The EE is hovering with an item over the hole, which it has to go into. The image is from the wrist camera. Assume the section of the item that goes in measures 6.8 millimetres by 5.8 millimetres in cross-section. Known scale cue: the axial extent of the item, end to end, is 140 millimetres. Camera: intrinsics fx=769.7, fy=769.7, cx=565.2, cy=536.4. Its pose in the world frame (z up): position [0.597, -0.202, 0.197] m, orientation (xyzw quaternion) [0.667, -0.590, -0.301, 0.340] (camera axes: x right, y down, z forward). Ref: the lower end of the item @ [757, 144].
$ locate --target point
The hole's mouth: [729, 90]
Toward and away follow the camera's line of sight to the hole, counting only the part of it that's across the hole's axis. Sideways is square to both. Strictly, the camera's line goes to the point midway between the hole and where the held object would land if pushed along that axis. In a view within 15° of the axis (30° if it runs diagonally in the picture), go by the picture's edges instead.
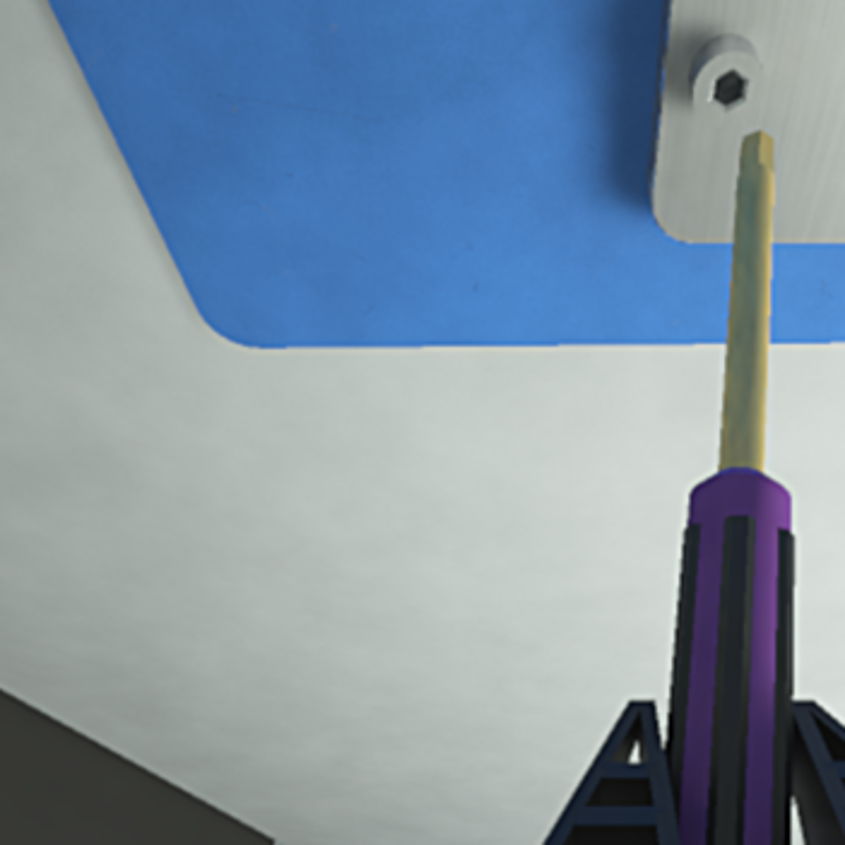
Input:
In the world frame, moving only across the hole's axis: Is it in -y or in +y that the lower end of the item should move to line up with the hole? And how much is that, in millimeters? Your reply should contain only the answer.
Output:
3 mm +y
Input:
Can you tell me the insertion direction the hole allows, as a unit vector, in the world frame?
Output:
[0.00, 0.00, -1.00]
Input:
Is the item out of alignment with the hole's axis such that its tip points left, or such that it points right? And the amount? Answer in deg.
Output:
11° right
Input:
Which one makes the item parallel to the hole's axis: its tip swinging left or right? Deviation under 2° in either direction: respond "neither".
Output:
Left
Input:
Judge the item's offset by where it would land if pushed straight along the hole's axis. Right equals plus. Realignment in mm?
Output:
-2 mm
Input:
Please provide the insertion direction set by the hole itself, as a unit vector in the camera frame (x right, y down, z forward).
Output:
[0.00, -0.81, 0.59]
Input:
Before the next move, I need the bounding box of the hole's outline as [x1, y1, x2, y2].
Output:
[713, 73, 744, 107]
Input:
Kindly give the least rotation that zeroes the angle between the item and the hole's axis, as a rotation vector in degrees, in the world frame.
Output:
[7, 10, 0]
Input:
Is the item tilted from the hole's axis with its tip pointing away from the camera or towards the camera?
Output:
Towards
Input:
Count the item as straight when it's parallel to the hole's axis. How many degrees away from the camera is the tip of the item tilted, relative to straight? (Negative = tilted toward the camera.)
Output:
-4°
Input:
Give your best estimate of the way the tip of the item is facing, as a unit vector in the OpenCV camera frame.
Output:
[0.14, -0.88, 0.45]
